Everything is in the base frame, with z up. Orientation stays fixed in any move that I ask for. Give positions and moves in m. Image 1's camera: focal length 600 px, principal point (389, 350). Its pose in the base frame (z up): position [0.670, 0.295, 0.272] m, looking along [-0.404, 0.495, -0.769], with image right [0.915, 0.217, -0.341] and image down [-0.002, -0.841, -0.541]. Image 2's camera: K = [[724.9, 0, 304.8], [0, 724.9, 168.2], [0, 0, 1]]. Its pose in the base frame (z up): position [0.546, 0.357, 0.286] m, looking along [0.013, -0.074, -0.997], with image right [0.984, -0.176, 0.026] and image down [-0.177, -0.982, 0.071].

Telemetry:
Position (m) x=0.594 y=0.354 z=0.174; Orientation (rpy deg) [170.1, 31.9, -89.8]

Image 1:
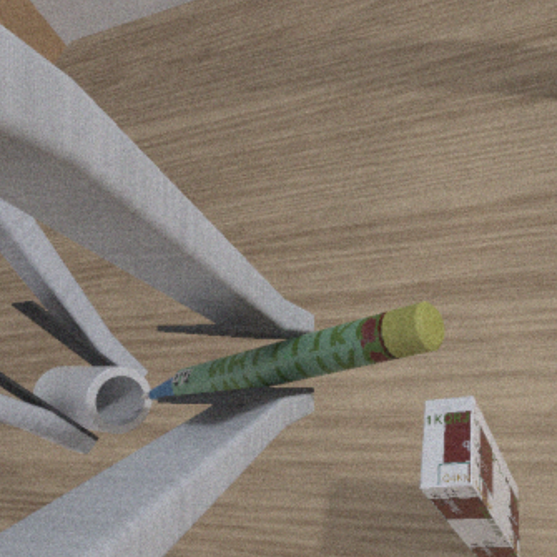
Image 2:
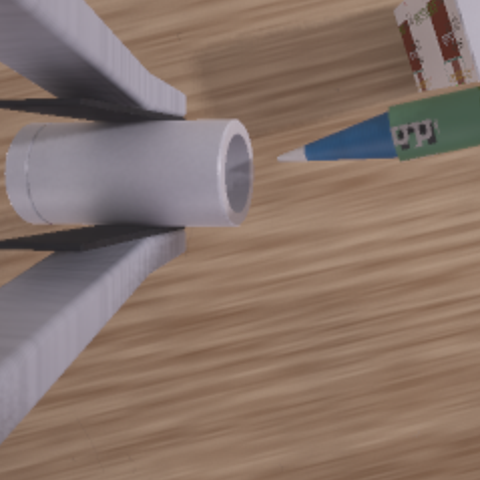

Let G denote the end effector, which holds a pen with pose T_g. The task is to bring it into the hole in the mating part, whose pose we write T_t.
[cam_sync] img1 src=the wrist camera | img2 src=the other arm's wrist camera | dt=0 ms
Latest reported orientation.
[170.1, 31.9, -89.8]
